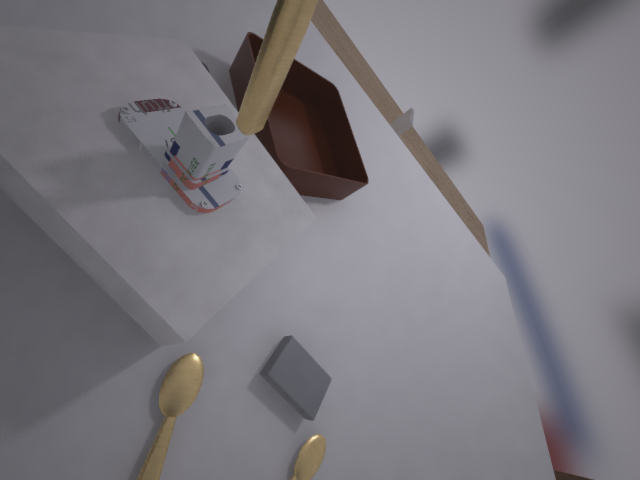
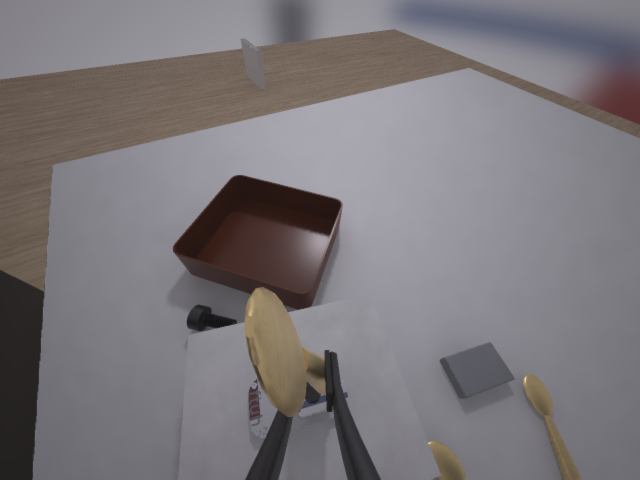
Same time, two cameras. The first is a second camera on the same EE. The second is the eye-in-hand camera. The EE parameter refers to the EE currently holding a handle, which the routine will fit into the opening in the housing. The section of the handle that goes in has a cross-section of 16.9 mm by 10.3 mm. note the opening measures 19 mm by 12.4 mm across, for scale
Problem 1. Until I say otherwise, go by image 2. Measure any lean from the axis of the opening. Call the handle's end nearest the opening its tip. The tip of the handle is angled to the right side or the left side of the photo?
It is angled to the right side.
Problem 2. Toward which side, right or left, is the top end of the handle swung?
left
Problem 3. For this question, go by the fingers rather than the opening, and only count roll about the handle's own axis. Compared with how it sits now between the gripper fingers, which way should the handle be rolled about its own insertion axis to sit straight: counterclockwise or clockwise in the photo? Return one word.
clockwise
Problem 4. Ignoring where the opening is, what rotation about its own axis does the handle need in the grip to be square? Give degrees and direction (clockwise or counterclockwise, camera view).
14° clockwise
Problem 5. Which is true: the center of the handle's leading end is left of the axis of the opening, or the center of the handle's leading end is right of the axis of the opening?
Right
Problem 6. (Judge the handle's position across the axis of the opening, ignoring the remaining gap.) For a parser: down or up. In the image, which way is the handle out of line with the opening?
up
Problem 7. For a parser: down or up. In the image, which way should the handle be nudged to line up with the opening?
down
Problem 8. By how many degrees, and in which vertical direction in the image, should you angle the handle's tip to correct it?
3° down
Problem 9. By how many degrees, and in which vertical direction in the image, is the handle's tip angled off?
3° up
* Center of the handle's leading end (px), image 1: [247, 130]
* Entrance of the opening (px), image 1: [220, 124]
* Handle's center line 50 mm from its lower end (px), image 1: [286, 31]
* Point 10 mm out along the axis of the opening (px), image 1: [227, 113]
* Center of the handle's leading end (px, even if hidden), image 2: [333, 382]
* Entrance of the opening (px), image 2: [311, 388]
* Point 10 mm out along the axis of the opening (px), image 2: [311, 386]
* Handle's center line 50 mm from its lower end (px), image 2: [324, 375]
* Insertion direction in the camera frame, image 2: [-0.04, 0.60, 0.80]
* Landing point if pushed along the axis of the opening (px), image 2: [331, 384]
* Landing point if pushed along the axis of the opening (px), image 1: [235, 147]
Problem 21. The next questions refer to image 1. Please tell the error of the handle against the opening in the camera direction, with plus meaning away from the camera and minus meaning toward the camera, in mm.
-8.2 mm
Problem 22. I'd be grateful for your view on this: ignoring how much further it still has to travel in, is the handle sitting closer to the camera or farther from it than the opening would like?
closer
